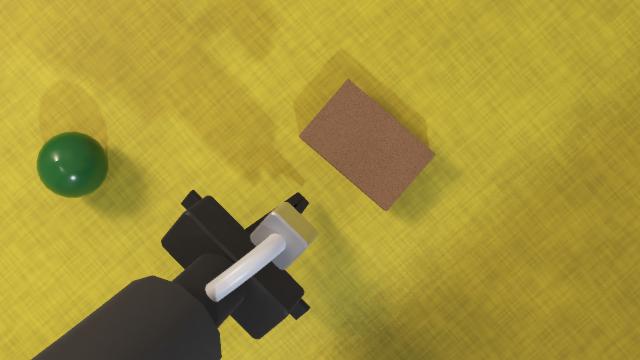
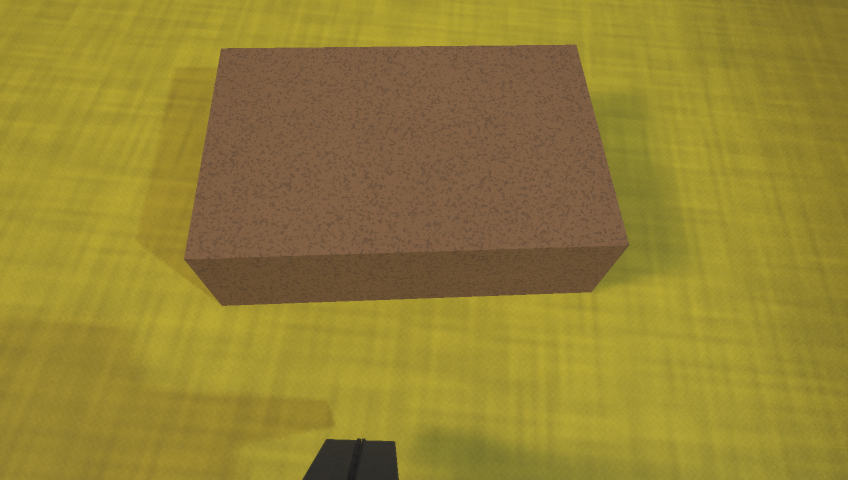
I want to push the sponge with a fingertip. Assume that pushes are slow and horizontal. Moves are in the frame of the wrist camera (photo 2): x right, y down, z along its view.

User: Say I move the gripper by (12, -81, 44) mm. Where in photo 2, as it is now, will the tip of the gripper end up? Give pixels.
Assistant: (416, 128)

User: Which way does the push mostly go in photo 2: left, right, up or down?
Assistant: up

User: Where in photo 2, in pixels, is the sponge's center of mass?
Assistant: (406, 170)

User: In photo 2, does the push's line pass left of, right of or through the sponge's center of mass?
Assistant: Through it

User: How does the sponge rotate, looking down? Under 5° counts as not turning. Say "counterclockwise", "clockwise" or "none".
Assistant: none

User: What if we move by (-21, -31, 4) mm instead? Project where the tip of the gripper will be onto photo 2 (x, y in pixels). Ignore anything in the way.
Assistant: (273, 306)

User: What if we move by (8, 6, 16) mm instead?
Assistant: (399, 445)

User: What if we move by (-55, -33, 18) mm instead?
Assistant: (154, 293)

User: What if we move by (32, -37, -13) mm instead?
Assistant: (514, 288)

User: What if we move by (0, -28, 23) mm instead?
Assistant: (371, 311)
